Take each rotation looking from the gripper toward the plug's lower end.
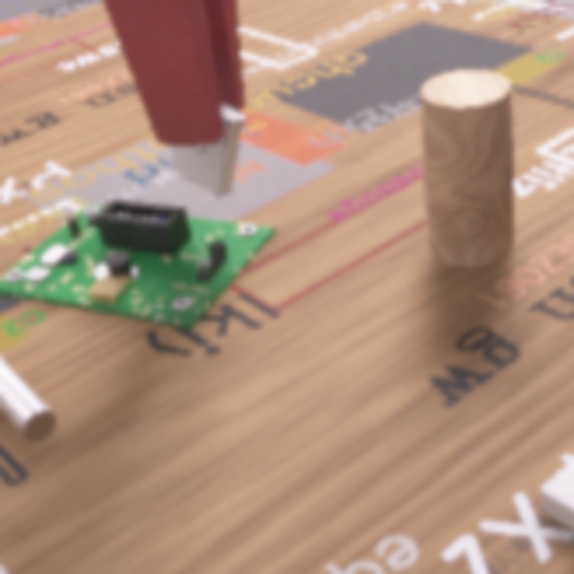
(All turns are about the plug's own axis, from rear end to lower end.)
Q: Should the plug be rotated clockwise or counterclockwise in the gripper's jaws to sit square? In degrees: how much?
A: Counterclockwise, 28°
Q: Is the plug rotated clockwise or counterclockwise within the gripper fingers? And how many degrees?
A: Clockwise, 28°
